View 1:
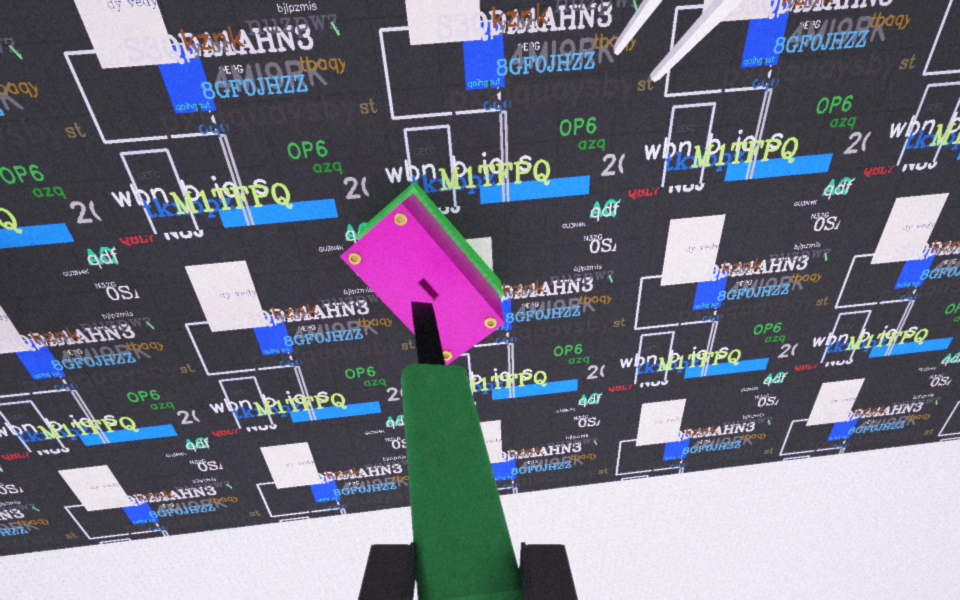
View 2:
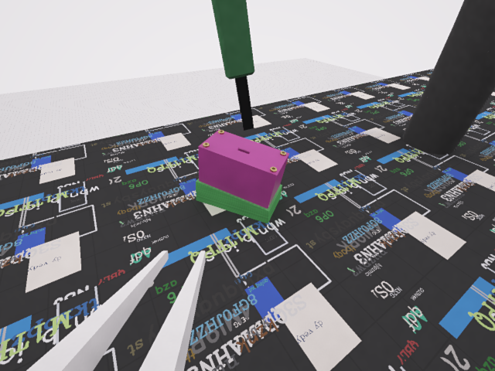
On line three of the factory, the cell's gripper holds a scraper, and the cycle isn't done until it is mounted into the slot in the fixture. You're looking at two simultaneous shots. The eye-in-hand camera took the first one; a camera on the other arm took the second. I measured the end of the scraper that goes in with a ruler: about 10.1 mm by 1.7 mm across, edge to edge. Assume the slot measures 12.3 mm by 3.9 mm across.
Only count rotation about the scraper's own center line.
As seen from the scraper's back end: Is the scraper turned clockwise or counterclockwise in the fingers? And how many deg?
14 deg clockwise
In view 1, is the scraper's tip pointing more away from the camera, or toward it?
Away
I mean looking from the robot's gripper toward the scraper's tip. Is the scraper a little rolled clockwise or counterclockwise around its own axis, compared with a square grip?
Clockwise
